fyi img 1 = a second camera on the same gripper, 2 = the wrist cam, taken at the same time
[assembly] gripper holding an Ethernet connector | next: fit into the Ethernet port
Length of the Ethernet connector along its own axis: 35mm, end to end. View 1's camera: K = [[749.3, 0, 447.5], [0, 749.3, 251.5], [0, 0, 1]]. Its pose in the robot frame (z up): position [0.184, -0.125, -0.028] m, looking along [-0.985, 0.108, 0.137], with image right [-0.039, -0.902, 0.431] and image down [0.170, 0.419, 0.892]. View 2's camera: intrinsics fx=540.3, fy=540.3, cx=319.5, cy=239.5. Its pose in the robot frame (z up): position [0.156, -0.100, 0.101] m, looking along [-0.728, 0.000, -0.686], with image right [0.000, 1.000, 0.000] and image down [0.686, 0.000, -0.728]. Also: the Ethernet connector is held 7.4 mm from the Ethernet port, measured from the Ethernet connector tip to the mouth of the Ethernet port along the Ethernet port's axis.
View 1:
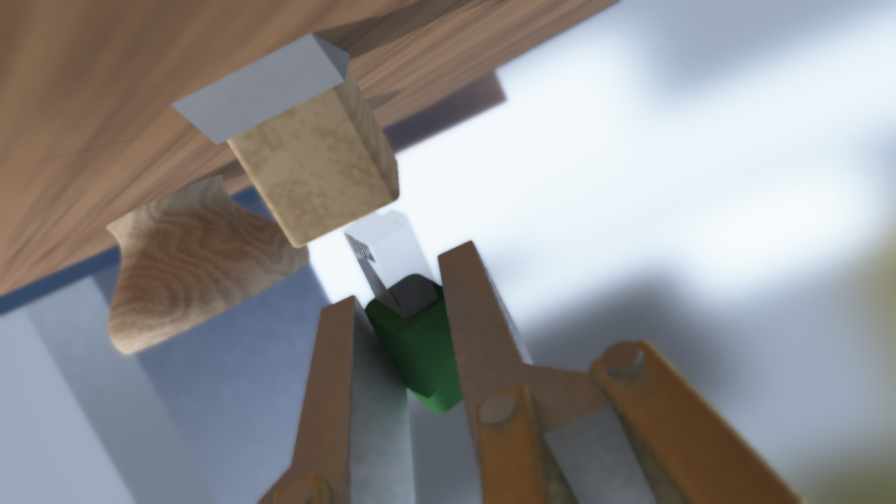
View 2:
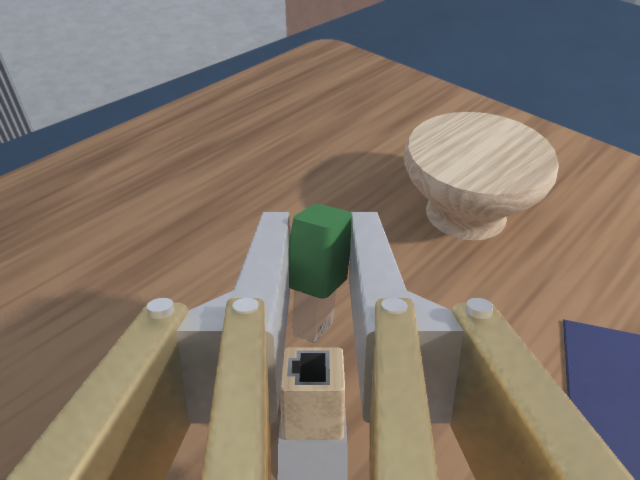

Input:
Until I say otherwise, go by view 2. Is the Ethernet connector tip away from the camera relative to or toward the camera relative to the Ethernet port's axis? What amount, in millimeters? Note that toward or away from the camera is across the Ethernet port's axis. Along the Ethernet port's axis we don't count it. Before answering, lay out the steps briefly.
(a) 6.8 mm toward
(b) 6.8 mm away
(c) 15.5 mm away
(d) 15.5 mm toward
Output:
View 2: tip at (313, 330), Ethernet port at (312, 367)
View 1: tip at (372, 226), Ethernet port at (349, 203)
Let g be the gap along the axis, d the offset away from view 2's camera, and s the offset to the right in view 2
s ≈ 0.2 mm
In view 2 it looks 10.0 mm out along the axis: 0.76 g + 0.64 d = 10.0
In view 1 it looks 5.1 mm out along the axis: 0.95 g - 0.29 d - 0.07 s = 5.1
Solving: g = 7.5 mm, d = 6.8 mm
Answer: b
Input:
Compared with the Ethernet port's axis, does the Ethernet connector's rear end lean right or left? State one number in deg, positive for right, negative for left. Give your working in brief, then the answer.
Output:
Tip at (313, 330)
30 mm back along its center line: (321, 231)
If it were straight, that would be at (312, 233)
The difference has a component of 9.4 px right
At about 3.91 px/mm, that's 9.4 / 3.91 = 2.4 mm
Its rear end leans asin(2.4 / 30) = 5° that way, so its tip points left
Answer: 5
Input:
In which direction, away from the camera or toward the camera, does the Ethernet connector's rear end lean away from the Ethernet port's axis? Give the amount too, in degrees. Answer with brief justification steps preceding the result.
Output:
If it were straight, the Ethernet connector would be seen about 54° from end-on
It's seen about 57° from end-on
Its rear end leans 57 - 54 = 3° away from the camera, so its tip points toward the camera
Answer: 3 degrees away
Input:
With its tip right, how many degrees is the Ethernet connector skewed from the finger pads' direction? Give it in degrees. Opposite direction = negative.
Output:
-5
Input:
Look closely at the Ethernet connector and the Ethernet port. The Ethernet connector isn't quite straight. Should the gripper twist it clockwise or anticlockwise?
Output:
anticlockwise
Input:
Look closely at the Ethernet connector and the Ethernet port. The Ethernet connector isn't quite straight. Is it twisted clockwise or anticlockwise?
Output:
clockwise
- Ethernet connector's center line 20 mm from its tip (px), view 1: (417, 321)
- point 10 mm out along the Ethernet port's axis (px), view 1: (380, 256)
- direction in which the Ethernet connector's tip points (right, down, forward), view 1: [-0.35, -0.82, -0.46]
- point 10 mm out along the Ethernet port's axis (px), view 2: (312, 337)
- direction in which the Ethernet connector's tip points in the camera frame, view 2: [-0.08, 0.91, 0.41]
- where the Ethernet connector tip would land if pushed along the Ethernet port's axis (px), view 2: (313, 351)
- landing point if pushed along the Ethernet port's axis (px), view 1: (350, 188)
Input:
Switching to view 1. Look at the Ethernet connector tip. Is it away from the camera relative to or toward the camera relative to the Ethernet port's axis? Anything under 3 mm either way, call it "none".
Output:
away
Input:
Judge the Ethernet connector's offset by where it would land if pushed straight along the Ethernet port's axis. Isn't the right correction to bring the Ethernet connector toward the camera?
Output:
Yes
